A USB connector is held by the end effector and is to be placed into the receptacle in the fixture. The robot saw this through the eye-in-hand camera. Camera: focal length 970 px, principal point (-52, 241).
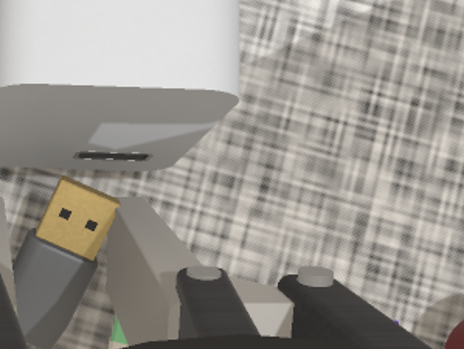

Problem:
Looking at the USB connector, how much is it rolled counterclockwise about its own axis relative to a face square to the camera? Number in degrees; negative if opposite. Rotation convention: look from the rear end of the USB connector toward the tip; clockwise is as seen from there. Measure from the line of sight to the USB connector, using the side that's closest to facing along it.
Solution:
-7

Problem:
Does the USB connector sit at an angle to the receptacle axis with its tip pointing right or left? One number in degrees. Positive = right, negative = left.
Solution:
24

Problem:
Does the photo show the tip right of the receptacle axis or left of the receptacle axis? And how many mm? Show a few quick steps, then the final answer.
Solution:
Tip at (91, 189), receptacle at (112, 156)
Gap along the axis ≈ 6.5 mm
Pushed straight in, it lands at (91, 155)
Its miss has a component of 20.9 px left
Scale that way ≈ 5.42 px/mm
Offset = 20.9 / 5.42 = 3.9 mm
Answer: left, 3.9 mm

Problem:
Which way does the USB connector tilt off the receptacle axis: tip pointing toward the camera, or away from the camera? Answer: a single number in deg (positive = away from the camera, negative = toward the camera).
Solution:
-23

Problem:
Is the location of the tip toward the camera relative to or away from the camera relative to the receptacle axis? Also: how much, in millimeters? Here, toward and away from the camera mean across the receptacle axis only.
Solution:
toward, 0.7 mm
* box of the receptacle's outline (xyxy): [77, 152, 149, 160]
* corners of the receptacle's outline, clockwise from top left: (80, 152), (149, 154), (144, 160), (77, 158)
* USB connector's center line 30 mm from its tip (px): (25, 325)
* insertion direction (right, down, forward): [0.04, -0.99, 0.13]
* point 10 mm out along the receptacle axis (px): (111, 209)
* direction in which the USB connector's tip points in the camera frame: [0.38, -0.87, -0.31]
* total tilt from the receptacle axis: 33°
